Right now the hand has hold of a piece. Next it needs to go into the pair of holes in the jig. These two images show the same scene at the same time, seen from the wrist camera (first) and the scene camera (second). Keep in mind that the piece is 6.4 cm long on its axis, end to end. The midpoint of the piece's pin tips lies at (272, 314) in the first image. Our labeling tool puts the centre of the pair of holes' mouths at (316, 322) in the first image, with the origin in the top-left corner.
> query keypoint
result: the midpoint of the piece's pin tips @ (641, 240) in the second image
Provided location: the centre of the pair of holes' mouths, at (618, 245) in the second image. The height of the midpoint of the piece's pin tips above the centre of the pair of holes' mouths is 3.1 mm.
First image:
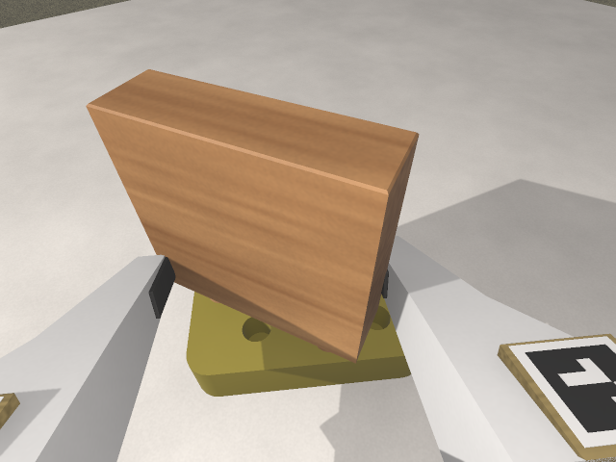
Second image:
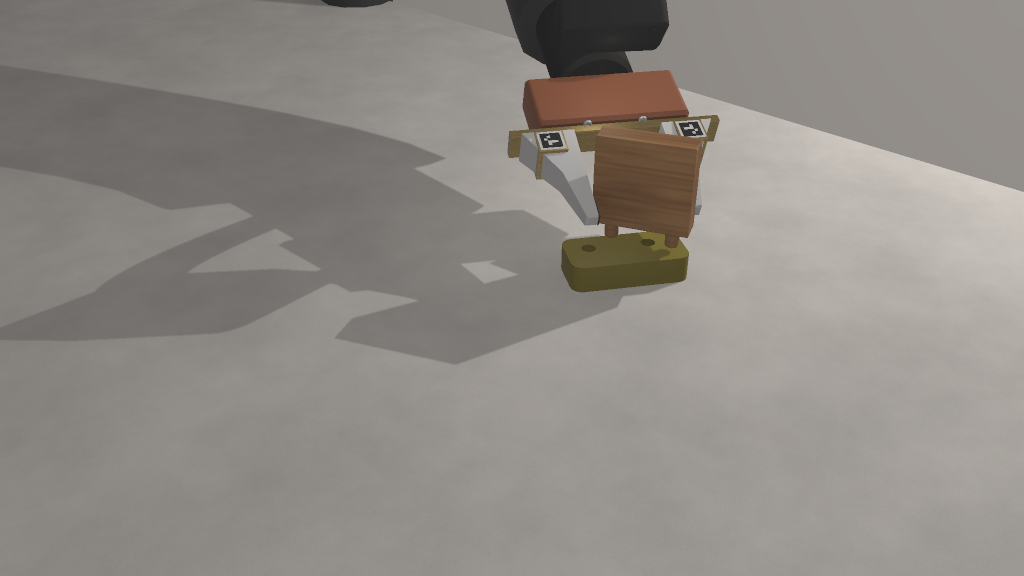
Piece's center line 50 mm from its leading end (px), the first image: (252, 180)
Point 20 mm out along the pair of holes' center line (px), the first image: (317, 283)
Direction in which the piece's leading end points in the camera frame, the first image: [0.01, 0.69, 0.73]
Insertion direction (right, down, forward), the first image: [0.01, 0.69, 0.73]
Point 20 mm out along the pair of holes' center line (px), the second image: (620, 214)
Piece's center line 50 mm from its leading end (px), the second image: (647, 160)
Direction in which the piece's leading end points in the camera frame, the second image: [0.00, 0.85, 0.52]
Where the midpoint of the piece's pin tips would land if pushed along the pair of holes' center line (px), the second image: (640, 244)
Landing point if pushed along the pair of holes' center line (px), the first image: (273, 320)

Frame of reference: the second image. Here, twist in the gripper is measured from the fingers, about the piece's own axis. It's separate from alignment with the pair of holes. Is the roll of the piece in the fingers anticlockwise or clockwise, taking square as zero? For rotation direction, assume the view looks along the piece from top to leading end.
Clockwise

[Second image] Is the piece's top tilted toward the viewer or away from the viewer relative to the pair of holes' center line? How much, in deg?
0 degrees

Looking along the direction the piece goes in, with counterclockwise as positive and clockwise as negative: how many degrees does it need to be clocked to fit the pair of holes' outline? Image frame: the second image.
31°

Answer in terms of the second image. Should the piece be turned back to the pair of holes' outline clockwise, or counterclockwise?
counterclockwise

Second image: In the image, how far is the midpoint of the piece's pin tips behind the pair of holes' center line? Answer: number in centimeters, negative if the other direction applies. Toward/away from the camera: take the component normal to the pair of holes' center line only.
0.22

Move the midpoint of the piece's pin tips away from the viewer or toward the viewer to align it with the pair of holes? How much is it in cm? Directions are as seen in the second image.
Toward, 0.22 cm

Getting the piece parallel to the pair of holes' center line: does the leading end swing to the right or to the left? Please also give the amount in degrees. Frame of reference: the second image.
0 degrees

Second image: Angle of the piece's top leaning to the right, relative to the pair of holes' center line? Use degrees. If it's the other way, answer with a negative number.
0

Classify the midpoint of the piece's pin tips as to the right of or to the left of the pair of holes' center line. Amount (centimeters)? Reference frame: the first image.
Left, 1.27 cm

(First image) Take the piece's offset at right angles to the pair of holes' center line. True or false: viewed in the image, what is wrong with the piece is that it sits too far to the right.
False
